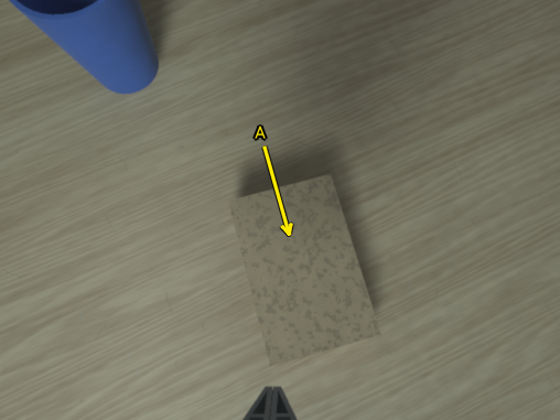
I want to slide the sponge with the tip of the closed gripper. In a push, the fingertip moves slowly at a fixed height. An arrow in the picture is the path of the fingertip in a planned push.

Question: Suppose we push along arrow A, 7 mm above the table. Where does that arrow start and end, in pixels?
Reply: From [264, 147] to [289, 234]

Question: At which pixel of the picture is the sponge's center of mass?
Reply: [301, 268]

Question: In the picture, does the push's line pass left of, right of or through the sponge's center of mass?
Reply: Through it

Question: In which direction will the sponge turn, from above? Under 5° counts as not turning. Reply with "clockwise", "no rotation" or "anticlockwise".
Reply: no rotation
